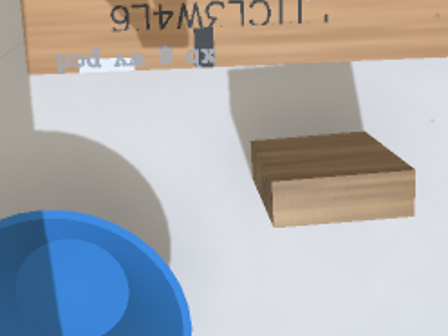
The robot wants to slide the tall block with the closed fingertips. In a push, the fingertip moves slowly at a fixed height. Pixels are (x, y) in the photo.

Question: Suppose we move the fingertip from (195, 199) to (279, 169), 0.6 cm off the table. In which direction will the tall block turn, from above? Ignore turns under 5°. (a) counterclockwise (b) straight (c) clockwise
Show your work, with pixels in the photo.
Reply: In the photo, it goes mostly right.
The center of mass is at (323, 174). Projected to the push's height, it's at (310, 158).
The push's line passes through the center of mass.
Pushing right, through the center of mass, slides it with almost no turn.
Answer: b
